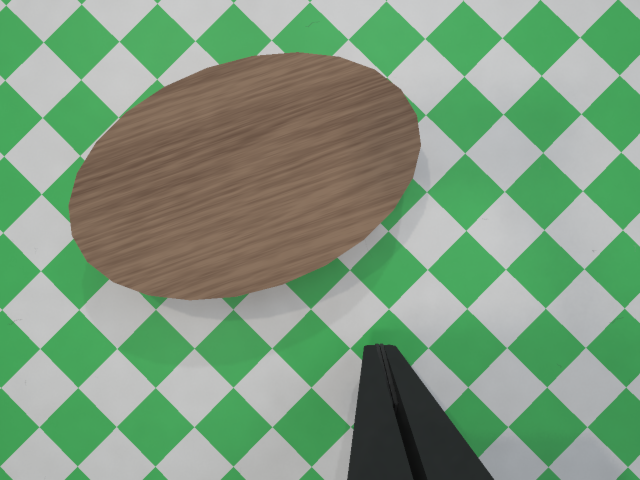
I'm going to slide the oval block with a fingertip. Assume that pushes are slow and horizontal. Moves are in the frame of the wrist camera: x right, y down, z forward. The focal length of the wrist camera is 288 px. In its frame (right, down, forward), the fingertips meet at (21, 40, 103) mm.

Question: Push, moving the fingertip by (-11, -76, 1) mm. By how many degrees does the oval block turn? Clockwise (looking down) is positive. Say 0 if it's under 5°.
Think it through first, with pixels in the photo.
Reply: The push goes from (378, 351) to (347, 139).
In the photo, it goes mostly up.
The center of mass is at (249, 180).
The push's line passes right of the center of mass.
Pushing up, right of the center of mass, turns it counterclockwise.
Answer: -31

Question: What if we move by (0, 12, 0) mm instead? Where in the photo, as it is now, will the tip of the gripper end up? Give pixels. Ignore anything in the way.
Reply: (378, 385)
